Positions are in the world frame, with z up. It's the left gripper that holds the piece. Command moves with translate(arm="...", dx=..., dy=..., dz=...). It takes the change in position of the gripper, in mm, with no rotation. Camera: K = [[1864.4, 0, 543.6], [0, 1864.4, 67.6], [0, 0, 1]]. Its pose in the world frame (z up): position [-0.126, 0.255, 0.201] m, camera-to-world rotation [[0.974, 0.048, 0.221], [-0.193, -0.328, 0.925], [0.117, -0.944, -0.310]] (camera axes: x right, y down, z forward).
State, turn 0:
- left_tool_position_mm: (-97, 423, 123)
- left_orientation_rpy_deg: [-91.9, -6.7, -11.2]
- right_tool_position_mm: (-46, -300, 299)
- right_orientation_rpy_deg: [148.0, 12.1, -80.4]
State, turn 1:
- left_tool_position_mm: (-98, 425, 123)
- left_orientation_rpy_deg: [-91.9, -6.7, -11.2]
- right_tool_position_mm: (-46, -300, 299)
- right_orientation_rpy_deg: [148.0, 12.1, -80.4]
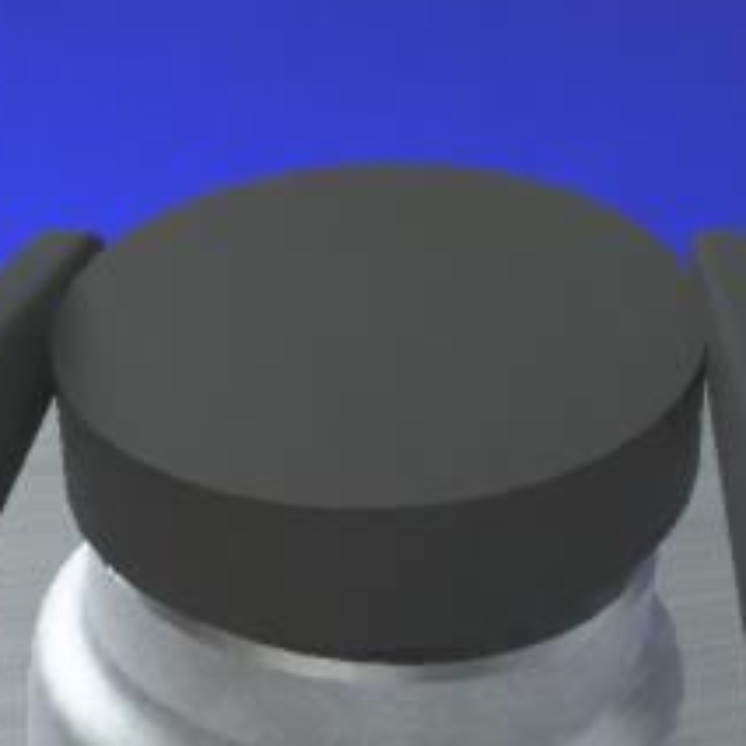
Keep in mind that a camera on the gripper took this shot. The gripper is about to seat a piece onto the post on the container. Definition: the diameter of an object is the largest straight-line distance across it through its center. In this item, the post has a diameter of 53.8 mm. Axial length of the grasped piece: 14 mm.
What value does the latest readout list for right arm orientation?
[148.0, 12.1, -80.4]
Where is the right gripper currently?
(-46, -300, 299)
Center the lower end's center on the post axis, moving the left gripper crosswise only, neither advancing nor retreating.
translate(arm="left", dx=0, dy=0, dz=0)
